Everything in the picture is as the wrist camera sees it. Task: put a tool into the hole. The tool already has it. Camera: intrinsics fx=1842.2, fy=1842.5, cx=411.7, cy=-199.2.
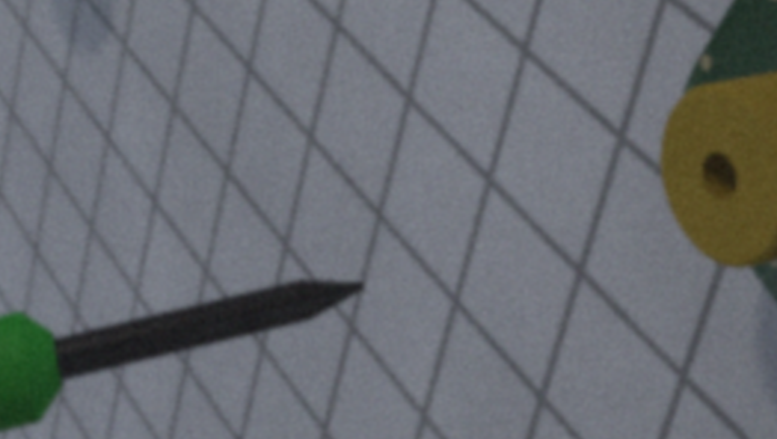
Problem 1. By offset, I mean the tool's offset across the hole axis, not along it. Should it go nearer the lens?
Yes
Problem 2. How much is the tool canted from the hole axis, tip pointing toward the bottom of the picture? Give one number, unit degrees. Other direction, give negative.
-1
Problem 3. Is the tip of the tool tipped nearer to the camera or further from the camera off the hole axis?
Nearer
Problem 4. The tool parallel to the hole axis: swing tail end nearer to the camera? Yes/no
Yes
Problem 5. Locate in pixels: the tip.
(364, 285)
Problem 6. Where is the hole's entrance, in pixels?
(719, 176)
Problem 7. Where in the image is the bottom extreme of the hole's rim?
(725, 200)
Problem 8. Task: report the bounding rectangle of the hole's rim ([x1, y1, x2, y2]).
[702, 152, 736, 200]
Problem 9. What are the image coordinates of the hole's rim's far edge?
(703, 180)
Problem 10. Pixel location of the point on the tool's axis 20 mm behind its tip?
(74, 355)
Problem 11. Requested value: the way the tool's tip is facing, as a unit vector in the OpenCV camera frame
[0.97, -0.19, 0.17]
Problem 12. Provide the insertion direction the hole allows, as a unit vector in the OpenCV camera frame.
[0.82, -0.04, 0.57]
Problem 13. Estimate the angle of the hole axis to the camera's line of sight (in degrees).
47°
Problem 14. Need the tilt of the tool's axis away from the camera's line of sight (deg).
84°
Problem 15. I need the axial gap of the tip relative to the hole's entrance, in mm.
27.7 mm
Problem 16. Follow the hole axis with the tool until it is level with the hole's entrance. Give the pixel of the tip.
(662, 217)
